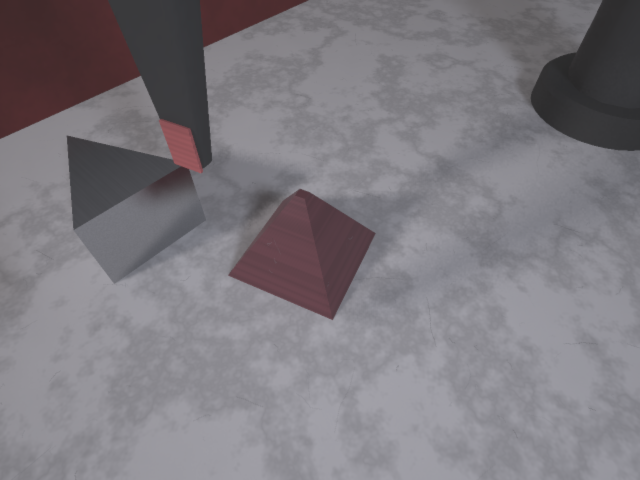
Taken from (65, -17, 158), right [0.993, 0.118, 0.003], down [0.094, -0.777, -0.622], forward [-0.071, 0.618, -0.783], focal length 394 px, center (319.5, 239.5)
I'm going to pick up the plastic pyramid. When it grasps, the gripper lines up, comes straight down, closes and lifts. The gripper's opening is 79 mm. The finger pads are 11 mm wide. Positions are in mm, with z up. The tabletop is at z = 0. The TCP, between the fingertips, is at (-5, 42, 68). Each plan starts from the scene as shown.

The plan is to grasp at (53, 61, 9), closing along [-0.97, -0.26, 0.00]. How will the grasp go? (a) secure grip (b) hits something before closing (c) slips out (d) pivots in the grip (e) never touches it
e

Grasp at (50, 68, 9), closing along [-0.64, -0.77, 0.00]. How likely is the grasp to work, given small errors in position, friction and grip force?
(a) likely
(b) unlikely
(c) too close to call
b

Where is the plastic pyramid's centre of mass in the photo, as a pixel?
(304, 239)
